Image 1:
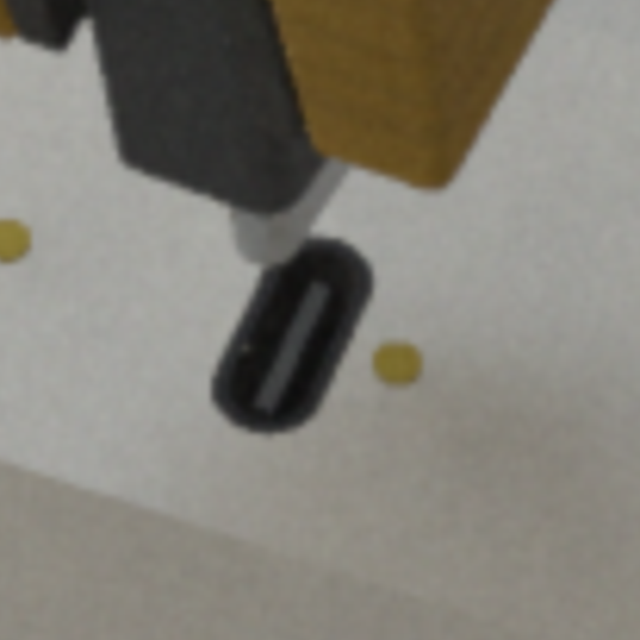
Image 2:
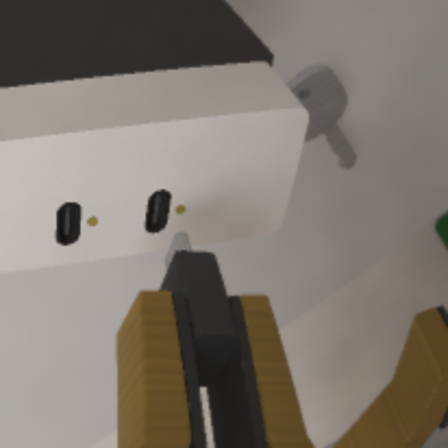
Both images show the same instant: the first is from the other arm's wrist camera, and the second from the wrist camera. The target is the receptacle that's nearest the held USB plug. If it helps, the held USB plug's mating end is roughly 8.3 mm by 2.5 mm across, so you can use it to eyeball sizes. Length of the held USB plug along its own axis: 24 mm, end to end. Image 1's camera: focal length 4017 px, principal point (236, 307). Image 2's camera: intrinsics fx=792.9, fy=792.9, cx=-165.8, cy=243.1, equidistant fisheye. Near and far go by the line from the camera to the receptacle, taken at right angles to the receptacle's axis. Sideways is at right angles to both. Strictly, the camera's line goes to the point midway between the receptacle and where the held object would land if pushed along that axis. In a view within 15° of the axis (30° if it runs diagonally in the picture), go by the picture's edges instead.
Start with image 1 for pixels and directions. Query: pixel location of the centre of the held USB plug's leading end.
(305, 189)
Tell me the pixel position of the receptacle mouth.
(293, 333)
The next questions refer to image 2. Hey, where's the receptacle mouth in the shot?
(157, 211)
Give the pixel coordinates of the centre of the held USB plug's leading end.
(175, 247)
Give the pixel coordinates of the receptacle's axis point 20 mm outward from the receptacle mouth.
(194, 291)
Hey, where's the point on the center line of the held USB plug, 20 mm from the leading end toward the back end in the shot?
(199, 340)
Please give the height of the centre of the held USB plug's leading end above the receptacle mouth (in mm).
9.3 mm
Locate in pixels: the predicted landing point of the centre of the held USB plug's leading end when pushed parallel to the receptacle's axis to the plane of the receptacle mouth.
(159, 212)
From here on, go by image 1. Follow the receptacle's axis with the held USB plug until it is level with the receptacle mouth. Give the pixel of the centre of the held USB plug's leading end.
(298, 337)
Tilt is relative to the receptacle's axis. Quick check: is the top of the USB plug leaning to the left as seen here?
Yes.
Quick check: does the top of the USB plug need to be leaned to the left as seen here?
No.
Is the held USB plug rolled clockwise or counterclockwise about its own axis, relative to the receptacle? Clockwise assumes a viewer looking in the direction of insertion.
Clockwise
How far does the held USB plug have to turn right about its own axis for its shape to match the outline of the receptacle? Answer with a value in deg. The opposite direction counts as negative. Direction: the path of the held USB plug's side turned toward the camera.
8
